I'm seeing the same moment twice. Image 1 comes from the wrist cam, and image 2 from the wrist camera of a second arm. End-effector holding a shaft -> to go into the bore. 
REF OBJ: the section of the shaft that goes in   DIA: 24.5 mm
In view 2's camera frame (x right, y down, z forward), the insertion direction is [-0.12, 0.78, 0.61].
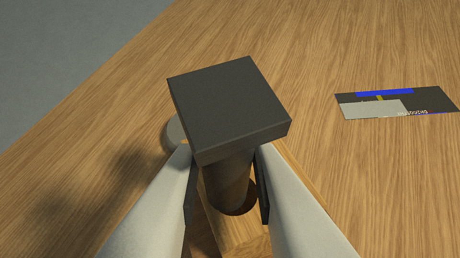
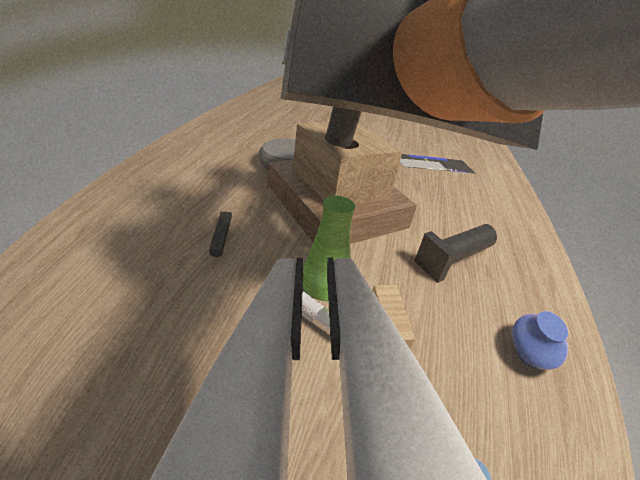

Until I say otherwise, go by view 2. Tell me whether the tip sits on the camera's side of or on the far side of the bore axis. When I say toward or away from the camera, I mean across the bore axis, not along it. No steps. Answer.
Camera's side
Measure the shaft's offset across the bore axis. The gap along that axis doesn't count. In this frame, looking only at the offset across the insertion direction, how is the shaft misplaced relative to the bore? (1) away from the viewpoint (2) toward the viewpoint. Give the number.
2
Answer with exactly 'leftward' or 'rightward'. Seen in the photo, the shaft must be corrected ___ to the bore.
rightward
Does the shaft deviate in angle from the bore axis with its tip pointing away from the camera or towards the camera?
Away
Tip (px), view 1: (226, 192)
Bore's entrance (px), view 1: (234, 193)
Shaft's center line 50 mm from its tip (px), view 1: (226, 154)
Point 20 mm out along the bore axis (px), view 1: (232, 176)
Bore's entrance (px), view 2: (343, 142)
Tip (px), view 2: (338, 139)
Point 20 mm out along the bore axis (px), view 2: (346, 121)
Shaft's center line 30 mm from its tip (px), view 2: (346, 110)
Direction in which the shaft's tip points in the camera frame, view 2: [-0.21, 0.69, 0.70]
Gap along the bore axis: 2 mm
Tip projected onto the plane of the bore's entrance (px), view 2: (338, 142)
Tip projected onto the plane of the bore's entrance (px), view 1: (226, 193)
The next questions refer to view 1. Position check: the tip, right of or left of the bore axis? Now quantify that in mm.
Left, 5 mm
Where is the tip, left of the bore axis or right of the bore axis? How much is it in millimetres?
Left, 5 mm
